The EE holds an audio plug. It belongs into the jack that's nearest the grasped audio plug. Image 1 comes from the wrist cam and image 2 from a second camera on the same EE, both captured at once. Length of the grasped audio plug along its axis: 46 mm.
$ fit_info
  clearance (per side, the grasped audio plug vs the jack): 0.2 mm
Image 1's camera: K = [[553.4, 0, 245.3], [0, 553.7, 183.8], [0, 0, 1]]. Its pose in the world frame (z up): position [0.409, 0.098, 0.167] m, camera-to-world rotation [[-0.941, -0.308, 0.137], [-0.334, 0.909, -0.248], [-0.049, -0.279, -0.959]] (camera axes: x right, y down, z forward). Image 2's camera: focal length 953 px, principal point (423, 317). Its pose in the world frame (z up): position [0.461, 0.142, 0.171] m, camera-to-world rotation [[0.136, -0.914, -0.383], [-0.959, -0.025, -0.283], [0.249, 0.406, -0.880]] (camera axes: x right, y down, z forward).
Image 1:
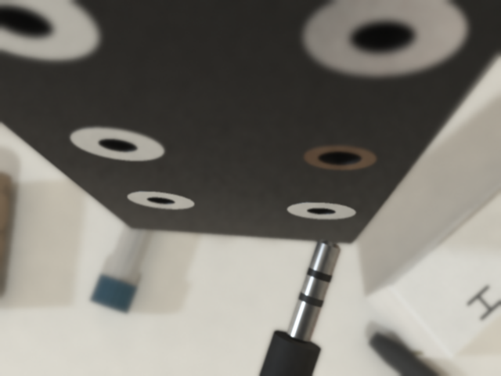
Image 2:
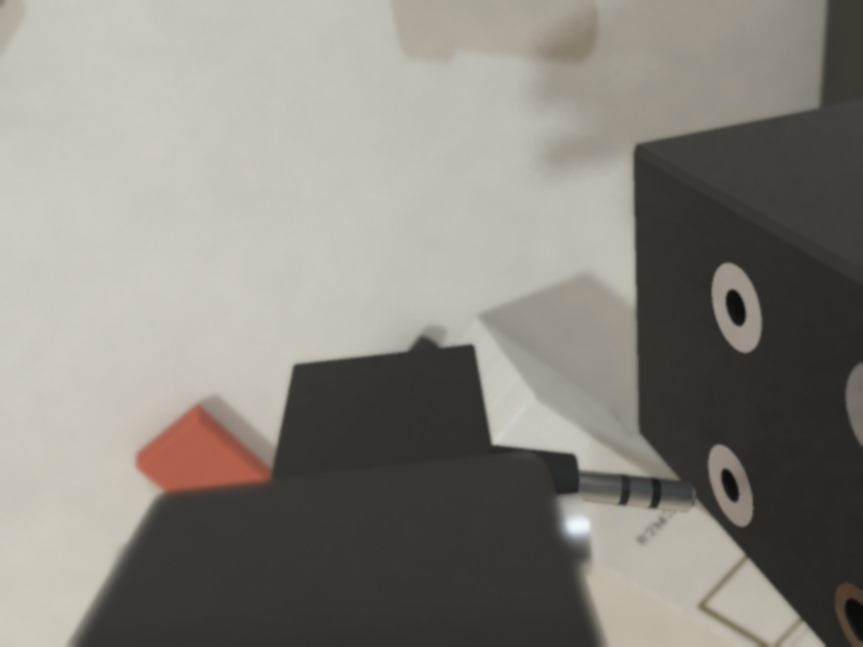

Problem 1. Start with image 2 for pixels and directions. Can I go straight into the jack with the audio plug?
Not yet. Swing the audio plug's back end 20° down in the image, pivoting on its leading end. Move the audio plug 0.21 cm toward the camera. Then push it straight in.
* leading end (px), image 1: (330, 241)
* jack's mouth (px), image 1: (321, 211)
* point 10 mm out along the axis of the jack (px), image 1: (318, 285)
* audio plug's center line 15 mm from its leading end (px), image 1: (295, 346)
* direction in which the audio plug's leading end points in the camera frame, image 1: [0.33, -0.95, 0.03]
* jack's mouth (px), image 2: (730, 485)
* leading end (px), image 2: (691, 497)
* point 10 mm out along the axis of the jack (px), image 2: (647, 507)
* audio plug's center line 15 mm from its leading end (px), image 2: (561, 483)
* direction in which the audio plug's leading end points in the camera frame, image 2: [0.99, 0.12, 0.09]
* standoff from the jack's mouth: 0.39 cm
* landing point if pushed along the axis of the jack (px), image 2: (722, 488)
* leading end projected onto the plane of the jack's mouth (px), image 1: (331, 214)

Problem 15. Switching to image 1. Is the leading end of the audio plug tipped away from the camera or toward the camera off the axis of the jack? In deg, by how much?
toward, 12°

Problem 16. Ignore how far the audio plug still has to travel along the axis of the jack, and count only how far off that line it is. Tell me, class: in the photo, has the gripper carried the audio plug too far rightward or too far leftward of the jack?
It has carried it too far rightward.

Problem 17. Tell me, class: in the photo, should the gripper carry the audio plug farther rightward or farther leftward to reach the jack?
It should carry it farther leftward.
